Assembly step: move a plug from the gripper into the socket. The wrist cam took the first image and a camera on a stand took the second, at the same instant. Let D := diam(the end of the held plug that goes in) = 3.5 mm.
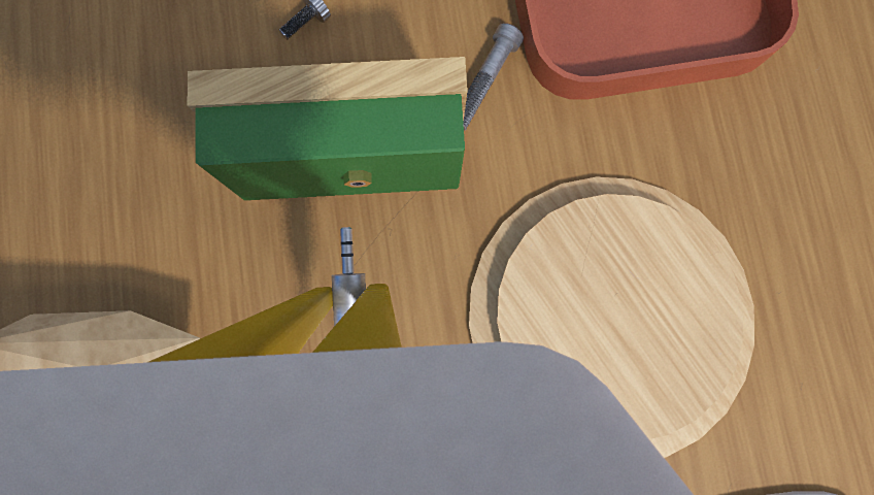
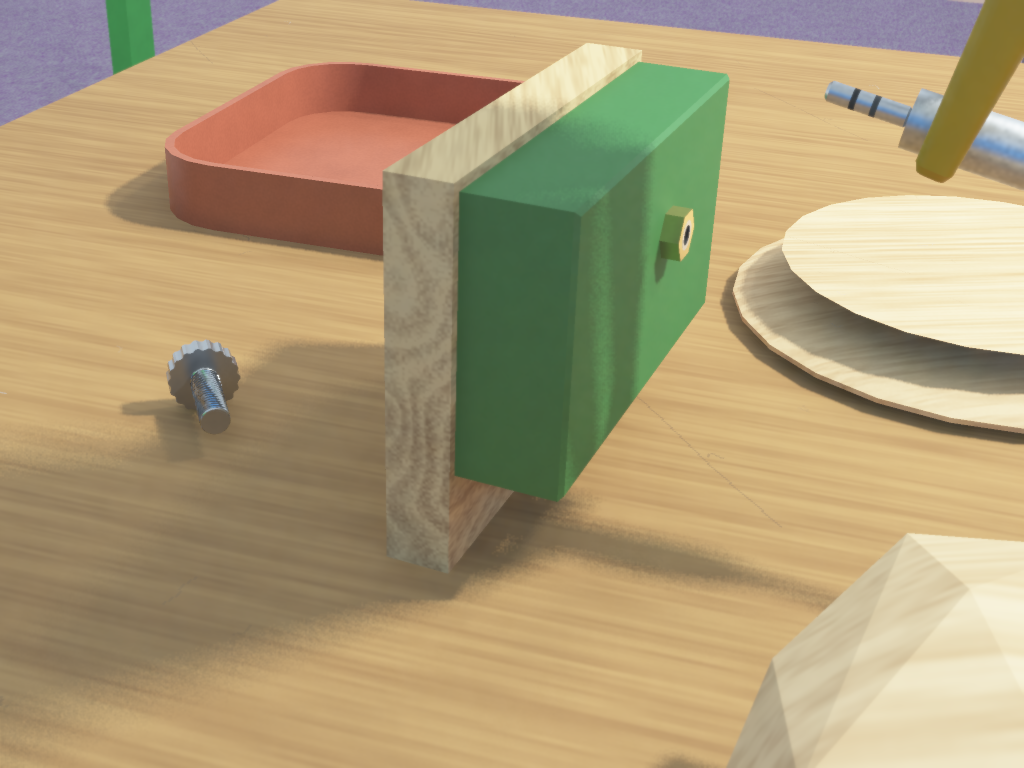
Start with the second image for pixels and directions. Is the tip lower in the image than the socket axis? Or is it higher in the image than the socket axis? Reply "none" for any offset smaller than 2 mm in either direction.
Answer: higher
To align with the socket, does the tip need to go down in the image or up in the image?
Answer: down
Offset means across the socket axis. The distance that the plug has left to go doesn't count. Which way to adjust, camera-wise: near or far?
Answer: Far.
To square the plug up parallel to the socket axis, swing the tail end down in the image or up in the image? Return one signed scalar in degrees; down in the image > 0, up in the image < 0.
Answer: -10.4
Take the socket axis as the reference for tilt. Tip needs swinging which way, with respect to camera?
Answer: Away from the camera.
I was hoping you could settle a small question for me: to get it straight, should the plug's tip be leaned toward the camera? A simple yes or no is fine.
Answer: No
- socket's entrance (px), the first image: (357, 183)
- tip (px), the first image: (345, 227)
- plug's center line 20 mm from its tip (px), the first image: (349, 294)
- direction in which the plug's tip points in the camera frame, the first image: [-0.05, -1.00, -0.03]
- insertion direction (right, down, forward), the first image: [-0.06, -0.99, 0.16]
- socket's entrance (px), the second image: (686, 235)
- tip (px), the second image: (827, 90)
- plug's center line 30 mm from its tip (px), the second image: (1007, 151)
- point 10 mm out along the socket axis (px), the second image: (741, 245)
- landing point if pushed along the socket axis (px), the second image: (701, 72)
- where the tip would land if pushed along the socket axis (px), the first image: (343, 158)
